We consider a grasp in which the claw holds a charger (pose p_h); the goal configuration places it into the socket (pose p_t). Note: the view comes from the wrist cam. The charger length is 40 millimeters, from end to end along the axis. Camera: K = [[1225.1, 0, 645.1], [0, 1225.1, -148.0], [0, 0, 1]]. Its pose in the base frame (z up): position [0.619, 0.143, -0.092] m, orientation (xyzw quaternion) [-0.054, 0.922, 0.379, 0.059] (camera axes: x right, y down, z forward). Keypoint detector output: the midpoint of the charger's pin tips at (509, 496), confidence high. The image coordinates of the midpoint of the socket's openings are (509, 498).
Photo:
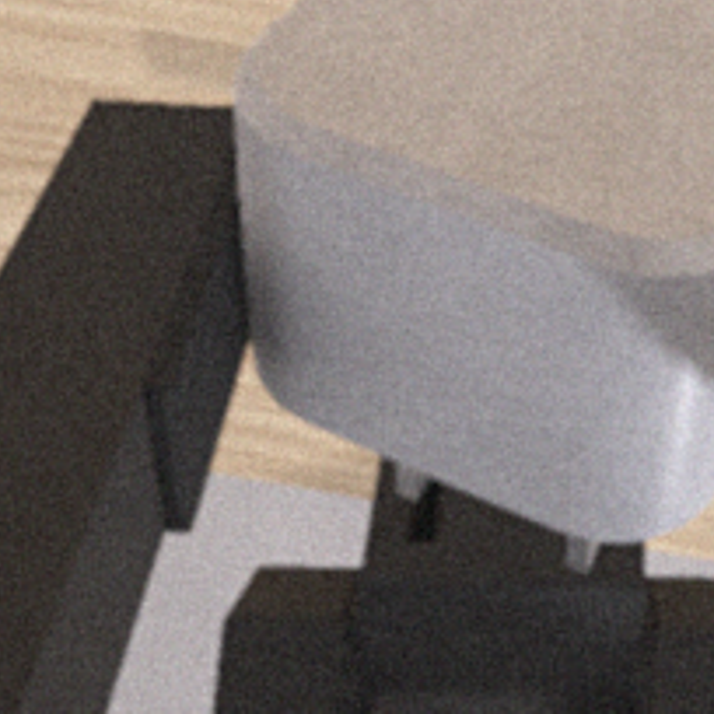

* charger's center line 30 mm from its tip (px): (537, 179)
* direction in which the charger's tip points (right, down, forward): [-0.11, 0.87, 0.48]
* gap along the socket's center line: 8.5 mm
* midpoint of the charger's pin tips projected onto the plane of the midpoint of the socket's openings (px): (504, 566)
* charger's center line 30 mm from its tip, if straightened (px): (529, 179)
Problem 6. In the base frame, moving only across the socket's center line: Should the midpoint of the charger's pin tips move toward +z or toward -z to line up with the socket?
-z
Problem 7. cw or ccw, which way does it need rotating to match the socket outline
ccw
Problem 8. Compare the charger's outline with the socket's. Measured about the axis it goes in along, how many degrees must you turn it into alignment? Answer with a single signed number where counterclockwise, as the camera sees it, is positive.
+21 degrees
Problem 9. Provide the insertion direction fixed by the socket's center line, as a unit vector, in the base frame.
[0.00, 0.96, 0.28]
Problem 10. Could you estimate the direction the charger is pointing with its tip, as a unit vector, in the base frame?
[0.02, 0.96, 0.28]
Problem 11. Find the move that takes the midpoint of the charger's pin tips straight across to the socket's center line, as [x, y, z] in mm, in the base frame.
[0.8, 1.4, -5.0]
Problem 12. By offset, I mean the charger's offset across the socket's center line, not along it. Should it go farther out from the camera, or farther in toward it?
Farther out from the camera, 5.3 mm.
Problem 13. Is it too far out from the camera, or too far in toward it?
Too far in toward the camera, 5.3 mm.
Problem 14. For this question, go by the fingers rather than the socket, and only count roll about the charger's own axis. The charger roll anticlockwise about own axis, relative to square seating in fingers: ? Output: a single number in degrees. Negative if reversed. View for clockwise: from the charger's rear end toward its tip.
-21
